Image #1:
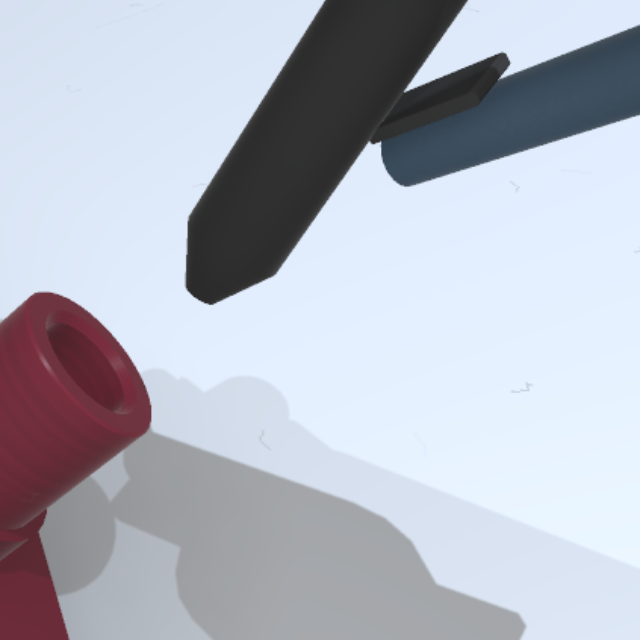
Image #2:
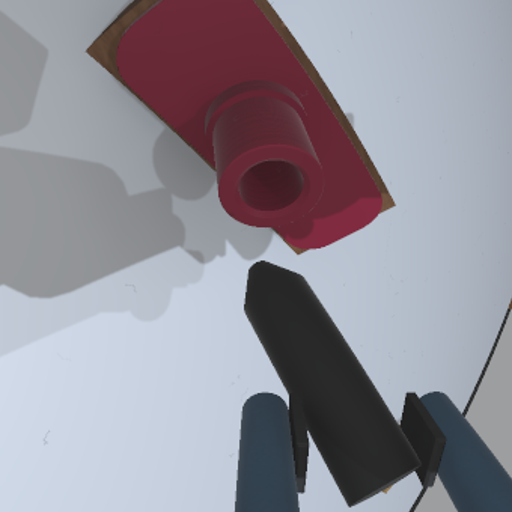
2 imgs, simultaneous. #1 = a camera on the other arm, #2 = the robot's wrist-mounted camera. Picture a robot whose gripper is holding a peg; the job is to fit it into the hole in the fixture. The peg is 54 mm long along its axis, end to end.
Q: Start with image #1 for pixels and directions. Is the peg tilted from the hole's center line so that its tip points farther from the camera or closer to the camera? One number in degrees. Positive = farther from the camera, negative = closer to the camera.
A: +5

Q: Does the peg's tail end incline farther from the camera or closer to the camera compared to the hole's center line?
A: closer

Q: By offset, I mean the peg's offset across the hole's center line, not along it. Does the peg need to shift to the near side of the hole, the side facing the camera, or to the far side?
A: near

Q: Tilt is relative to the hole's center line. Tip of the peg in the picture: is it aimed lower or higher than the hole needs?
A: lower
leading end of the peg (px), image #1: (200, 293)
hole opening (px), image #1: (92, 361)
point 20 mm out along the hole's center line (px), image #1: (198, 273)
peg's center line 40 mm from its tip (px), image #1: (363, 48)
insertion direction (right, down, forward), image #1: [-0.73, 0.58, 0.37]
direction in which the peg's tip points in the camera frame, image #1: [-0.50, 0.75, 0.44]
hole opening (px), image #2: (272, 190)
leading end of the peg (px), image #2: (258, 269)
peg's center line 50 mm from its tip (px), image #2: (375, 468)
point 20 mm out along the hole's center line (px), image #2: (287, 251)
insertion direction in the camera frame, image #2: [-0.13, -0.84, 0.53]
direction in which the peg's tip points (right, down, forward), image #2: [-0.41, -0.76, 0.50]
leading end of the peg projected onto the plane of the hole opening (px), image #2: (250, 223)
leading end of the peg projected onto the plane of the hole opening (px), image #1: (125, 354)

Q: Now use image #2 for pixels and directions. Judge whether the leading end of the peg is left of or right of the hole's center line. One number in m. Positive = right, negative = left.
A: -0.0068
